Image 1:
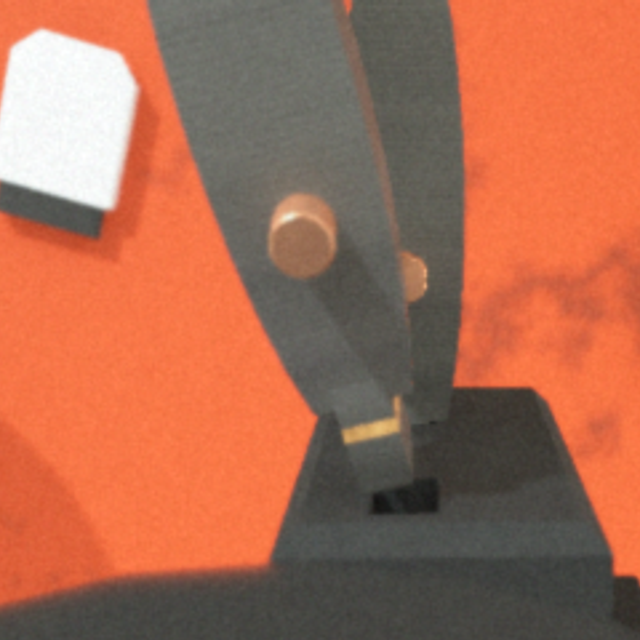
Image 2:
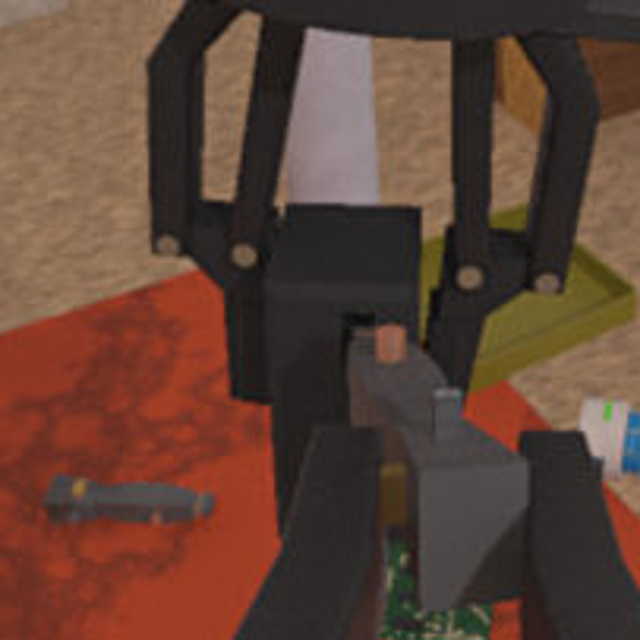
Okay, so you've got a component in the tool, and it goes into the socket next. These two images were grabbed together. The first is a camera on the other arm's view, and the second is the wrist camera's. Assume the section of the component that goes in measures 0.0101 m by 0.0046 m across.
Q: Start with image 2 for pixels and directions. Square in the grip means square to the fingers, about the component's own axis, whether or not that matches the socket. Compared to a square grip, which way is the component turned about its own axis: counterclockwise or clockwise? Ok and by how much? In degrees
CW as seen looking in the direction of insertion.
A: 1.6° counterclockwise
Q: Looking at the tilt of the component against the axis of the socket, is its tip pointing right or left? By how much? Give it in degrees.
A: 11.9° left
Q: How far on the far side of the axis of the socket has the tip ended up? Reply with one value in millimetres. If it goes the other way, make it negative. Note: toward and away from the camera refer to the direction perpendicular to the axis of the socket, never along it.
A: 0.6
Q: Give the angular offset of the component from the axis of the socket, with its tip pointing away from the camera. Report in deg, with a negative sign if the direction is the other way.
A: 14.9
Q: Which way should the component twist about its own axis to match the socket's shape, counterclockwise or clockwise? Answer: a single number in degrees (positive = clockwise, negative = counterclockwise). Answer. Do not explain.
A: 0.0
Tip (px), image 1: [388, 462]
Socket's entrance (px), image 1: [404, 495]
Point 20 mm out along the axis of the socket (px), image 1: [400, 261]
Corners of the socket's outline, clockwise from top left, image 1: [373, 478], [437, 477], [439, 513], [368, 514]
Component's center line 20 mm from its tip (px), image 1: [322, 245]
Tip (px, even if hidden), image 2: [365, 351]
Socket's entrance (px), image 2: [358, 340]
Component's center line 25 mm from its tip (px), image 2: [392, 399]
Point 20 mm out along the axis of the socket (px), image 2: [351, 401]
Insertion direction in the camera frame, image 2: [0.01, -0.35, 0.94]
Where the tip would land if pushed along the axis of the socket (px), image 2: [366, 343]
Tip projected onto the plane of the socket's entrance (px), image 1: [388, 493]
